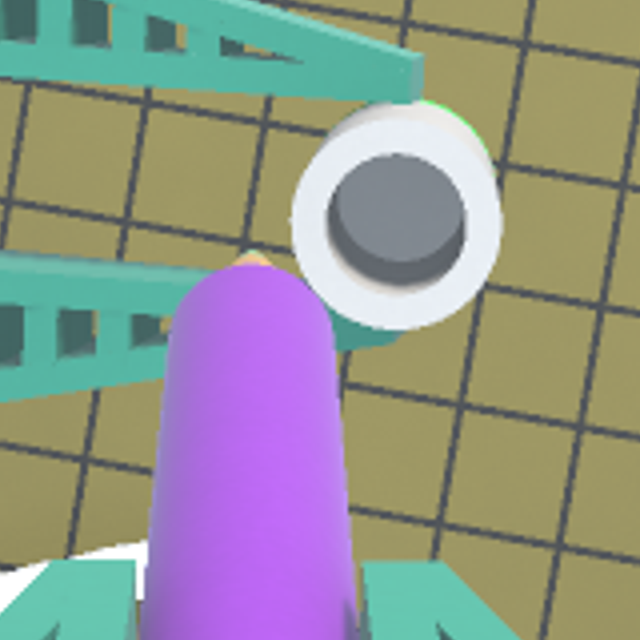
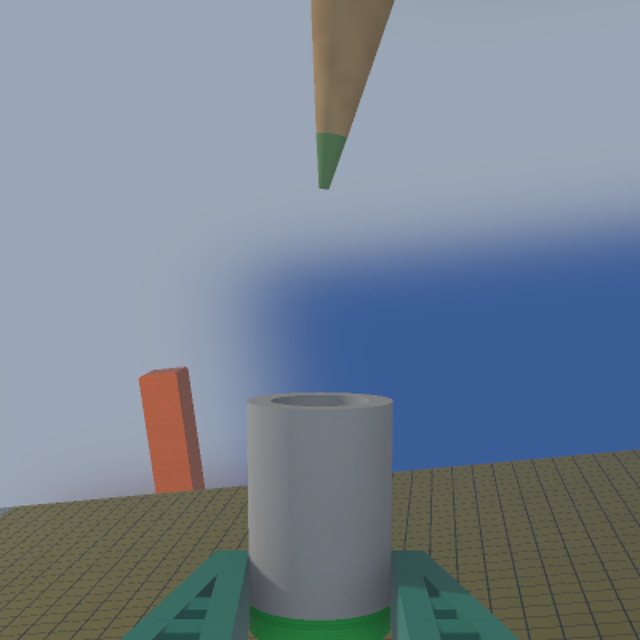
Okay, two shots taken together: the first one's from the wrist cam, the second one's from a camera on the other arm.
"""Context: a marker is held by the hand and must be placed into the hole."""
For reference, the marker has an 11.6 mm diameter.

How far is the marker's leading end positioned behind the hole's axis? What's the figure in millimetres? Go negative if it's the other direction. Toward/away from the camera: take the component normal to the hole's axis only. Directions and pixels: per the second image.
-11

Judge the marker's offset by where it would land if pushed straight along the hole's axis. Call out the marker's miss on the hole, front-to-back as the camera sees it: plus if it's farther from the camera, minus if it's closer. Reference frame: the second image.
-11 mm

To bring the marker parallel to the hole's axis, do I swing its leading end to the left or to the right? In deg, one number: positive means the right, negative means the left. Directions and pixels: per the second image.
8.5

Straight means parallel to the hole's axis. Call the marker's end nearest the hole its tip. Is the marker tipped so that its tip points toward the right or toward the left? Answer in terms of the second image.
Its tip points toward the left.

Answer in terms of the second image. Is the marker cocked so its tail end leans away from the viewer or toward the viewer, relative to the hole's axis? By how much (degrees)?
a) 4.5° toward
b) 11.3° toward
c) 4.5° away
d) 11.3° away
c

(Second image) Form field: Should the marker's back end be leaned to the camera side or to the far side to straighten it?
The back end should be leaned 4.5° to the camera side.

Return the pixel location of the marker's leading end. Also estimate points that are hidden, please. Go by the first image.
(252, 256)

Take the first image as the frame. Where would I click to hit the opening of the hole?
(396, 225)

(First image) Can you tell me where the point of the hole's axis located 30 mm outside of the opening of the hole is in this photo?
(387, 268)

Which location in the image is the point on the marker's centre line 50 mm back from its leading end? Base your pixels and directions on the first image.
(250, 479)

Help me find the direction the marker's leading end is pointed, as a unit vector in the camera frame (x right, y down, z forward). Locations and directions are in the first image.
[-0.02, -0.31, 0.95]

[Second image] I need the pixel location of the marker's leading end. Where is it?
(323, 188)

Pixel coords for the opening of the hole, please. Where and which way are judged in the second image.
(320, 400)

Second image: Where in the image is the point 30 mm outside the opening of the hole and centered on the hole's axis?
(320, 150)

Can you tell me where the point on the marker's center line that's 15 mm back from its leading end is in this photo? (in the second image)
(344, 50)

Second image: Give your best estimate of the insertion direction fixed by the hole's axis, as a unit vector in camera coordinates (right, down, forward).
[0.00, 0.98, 0.19]

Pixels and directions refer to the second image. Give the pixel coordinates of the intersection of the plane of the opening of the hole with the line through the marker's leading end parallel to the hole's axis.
(323, 411)

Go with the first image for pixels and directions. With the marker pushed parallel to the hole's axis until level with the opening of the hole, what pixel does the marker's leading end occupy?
(272, 221)

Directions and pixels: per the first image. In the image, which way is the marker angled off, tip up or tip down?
Tip up
